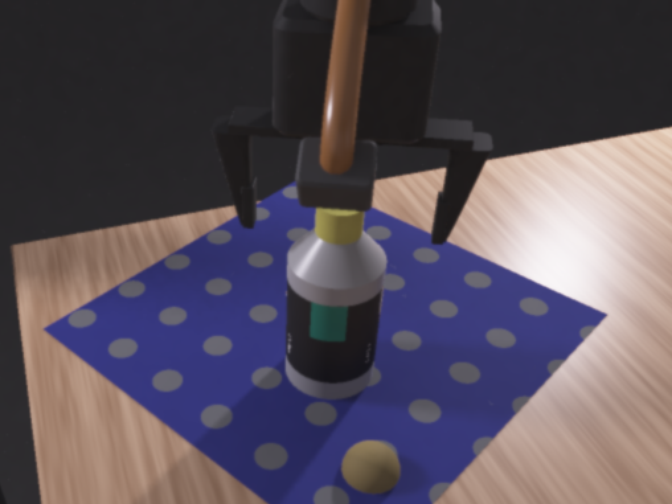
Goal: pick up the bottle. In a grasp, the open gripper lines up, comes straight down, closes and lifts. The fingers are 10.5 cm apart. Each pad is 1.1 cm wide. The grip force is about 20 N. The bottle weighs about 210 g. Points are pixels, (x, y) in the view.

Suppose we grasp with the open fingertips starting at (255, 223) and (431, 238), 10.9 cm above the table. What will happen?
It's held firmly, and lifts cleanly.
